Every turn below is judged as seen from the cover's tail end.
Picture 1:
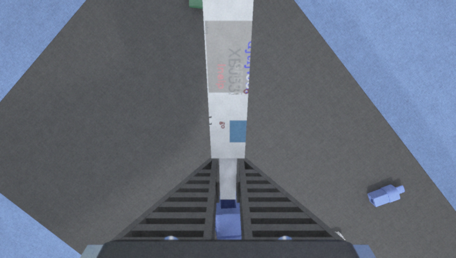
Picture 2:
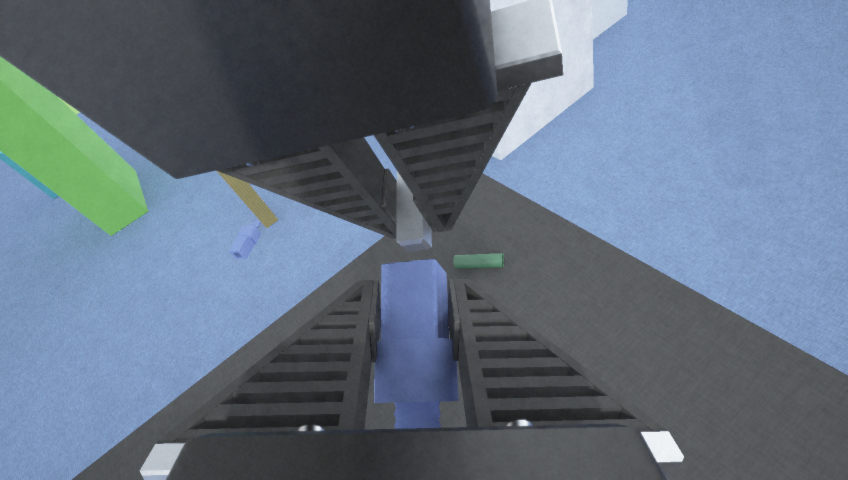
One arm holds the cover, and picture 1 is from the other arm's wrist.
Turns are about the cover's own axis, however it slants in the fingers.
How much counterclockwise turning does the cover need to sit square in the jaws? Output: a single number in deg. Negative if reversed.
-16
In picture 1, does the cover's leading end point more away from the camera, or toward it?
toward
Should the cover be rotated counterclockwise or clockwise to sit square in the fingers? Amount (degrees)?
clockwise, 16°
